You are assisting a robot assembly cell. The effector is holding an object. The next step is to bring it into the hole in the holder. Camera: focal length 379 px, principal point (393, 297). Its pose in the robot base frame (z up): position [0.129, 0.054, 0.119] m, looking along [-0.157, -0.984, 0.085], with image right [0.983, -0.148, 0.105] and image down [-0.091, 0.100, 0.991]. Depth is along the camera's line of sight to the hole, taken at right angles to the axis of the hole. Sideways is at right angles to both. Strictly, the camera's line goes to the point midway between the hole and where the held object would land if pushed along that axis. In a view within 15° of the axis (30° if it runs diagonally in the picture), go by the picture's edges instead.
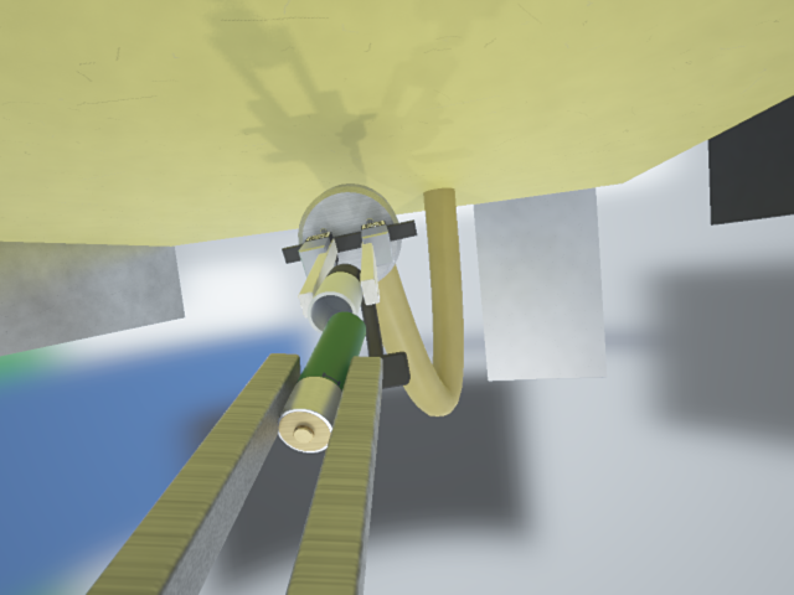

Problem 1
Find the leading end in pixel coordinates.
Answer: (346, 328)
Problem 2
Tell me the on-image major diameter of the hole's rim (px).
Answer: 43 px
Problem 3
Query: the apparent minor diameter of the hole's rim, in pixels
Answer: 38 px
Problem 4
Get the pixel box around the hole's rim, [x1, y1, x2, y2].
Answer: [310, 294, 353, 334]
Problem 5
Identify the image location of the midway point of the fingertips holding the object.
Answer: (326, 370)
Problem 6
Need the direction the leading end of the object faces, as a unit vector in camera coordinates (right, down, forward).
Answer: [0.09, -0.43, 0.90]
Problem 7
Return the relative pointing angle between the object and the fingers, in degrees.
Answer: 10°
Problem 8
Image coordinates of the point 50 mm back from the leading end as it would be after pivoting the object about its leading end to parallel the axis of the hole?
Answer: (318, 419)
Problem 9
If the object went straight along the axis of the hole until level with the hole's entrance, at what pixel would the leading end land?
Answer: (350, 316)
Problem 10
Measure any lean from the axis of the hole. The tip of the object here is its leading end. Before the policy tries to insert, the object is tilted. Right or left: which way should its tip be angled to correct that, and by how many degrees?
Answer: Left, 2 degrees
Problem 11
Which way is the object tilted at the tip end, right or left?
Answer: Right
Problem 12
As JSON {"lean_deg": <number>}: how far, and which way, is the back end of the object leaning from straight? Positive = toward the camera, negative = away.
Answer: {"lean_deg": -6}
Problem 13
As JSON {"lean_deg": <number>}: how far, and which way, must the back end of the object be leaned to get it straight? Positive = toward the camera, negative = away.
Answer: {"lean_deg": 6}
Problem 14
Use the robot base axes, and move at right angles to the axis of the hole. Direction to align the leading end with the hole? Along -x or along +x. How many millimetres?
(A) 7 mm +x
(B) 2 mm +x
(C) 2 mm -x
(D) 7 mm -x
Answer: D
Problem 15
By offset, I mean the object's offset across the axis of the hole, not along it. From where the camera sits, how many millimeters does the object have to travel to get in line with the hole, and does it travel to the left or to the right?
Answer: 7 mm, to the left
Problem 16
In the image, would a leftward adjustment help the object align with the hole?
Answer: Yes
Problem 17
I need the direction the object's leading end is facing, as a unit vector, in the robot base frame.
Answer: [-0.01, -0.94, -0.34]
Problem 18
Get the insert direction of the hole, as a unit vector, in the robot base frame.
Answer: [-0.09, -0.96, -0.27]
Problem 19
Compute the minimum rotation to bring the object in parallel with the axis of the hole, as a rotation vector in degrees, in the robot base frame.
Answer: [-4, 2, -5]
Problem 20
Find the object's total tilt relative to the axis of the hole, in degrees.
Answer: 6°
